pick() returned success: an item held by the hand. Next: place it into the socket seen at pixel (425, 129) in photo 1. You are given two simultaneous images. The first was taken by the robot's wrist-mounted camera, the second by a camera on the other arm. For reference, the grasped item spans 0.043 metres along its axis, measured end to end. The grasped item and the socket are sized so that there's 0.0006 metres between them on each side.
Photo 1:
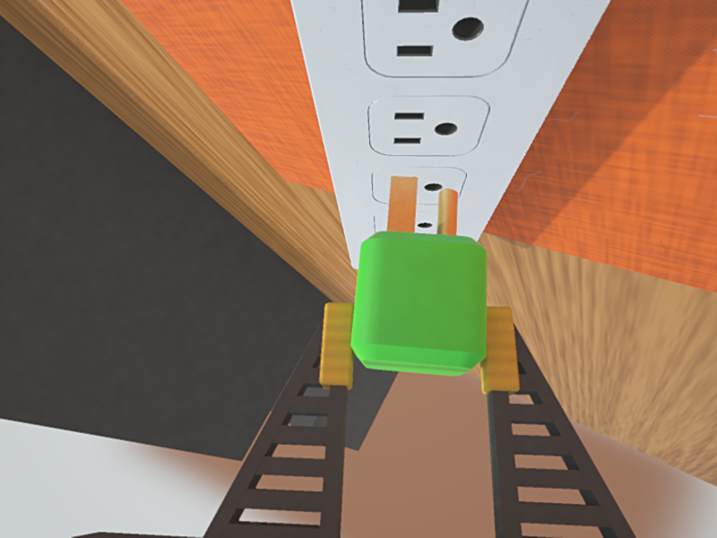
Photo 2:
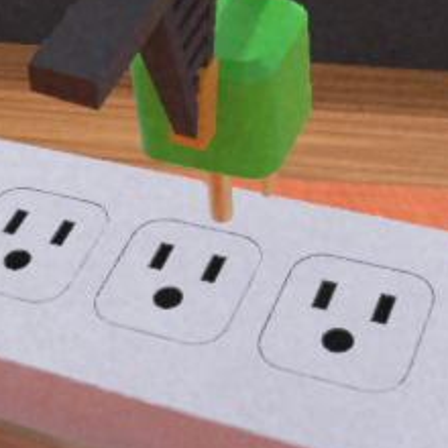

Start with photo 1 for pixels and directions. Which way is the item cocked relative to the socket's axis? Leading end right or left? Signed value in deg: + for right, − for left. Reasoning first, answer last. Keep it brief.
Leading end at x=424, y=190
30 mm back along its center line: x=417, y=309
If it were straight, that would be at x=424, y=310
The difference has a component of 7.2 px left
At about 4.42 px/mm, that's 7.2 / 4.42 = 1.6 mm
Its rear end leans asin(1.6 / 30) = 3° that way, so its leading end points right
Final answer: 3

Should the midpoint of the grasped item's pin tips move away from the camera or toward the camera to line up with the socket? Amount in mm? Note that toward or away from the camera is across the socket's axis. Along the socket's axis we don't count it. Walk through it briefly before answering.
Photo 1: leading end at x=424, y=190, socket at x=425, y=129
Photo 2: leading end at x=232, y=198, socket at x=178, y=278
Let g be the gap along the axis, d the offset away from photo 1's camera, and s the offset to the right in photo 1
s ≈ -0.5 mm
In photo 1 it looks 14.6 mm out along the axis: 0.84 g + 0.54 d = 14.6
In photo 2 it looks 13.7 mm across the axis (right is positive): -0.91 d - 0.42 s = 13.7
Solving: g = 26.9 mm, d = -14.8 mm
Final answer: 14.8 mm away

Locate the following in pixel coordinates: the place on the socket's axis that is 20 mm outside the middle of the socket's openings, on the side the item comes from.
x=426, y=191

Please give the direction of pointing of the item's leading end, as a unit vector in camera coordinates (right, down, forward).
[0.09, -0.95, 0.29]

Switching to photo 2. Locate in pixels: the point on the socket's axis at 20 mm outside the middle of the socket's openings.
x=167, y=213

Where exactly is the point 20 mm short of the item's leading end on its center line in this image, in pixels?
x=225, y=120

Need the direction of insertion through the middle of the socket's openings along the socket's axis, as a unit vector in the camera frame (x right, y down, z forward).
[0.17, 0.77, 0.61]

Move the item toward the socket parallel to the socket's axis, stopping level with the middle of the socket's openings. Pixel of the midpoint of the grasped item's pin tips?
x=243, y=288

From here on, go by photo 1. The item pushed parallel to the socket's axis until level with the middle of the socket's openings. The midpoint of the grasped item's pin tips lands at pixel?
x=423, y=97
